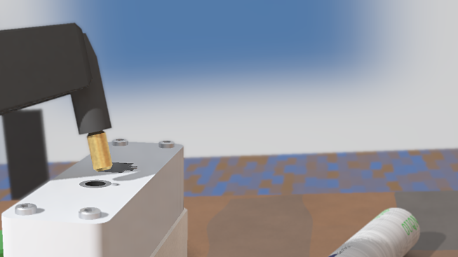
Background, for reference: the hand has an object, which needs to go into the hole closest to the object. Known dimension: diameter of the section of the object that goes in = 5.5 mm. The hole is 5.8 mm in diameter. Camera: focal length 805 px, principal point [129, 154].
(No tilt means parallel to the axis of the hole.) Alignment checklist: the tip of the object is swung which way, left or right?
right
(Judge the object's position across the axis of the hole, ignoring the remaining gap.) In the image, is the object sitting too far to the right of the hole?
Yes
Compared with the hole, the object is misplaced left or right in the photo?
Right
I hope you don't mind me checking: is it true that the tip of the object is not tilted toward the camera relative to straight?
No
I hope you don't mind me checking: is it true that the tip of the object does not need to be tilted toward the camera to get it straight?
Yes
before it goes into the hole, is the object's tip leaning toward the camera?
yes
